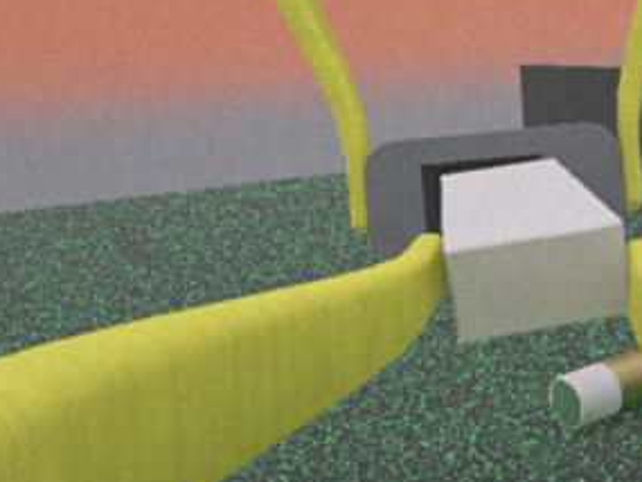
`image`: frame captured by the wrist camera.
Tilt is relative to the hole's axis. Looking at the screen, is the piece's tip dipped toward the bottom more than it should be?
No

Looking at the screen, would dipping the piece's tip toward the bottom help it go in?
Yes

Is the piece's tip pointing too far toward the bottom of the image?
No

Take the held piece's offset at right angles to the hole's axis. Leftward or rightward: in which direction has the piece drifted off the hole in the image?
Rightward

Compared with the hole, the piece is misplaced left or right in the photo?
Right

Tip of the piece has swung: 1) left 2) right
1

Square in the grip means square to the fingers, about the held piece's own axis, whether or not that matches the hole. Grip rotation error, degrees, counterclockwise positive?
+9.4°

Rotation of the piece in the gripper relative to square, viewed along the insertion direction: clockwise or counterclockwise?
Counterclockwise

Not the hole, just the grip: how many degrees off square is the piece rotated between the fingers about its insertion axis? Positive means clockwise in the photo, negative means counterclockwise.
-9.4°

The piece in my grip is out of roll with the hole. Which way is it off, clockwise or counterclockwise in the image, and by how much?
Counterclockwise, by 3.4°.

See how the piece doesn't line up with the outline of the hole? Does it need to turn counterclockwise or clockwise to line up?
clockwise
